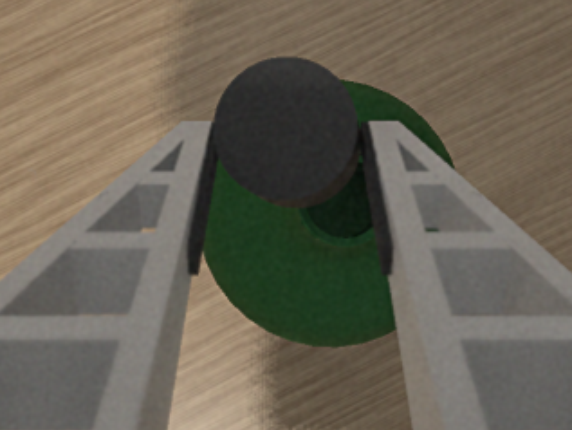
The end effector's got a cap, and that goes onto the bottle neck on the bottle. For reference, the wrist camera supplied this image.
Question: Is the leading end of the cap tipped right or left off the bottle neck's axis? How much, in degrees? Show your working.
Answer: Leading end at (296, 143)
10 mm back along its center line: (288, 133)
If it were straight, that would be at (296, 135)
The difference has a component of 8.2 px left
At about 6.74 px/mm, that's 8.2 / 6.74 = 1.2 mm
Its tail end leans asin(1.2 / 10) = 7° that way, so its leading end points right
Answer: 7° right
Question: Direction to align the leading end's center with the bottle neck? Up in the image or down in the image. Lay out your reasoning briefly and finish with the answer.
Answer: Leading end at (296, 143), bottle neck at (344, 198)
Gap along the axis ≈ 6.0 mm
Pushed straight on, it lands at (296, 147)
Its miss has a component of 50.3 px up in the image
Scale that way ≈ 5.99 px/mm
Offset = 50.3 / 5.99 = 8.4 mm
Answer: Down
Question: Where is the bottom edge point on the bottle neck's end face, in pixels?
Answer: (345, 246)
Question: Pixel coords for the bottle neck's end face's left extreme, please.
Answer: (296, 198)
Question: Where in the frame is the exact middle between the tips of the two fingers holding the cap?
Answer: (290, 133)
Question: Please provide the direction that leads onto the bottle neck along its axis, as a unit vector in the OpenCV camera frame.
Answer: [0.00, 0.15, 0.99]
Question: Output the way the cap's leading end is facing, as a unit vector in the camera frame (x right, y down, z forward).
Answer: [0.12, 0.18, 0.98]
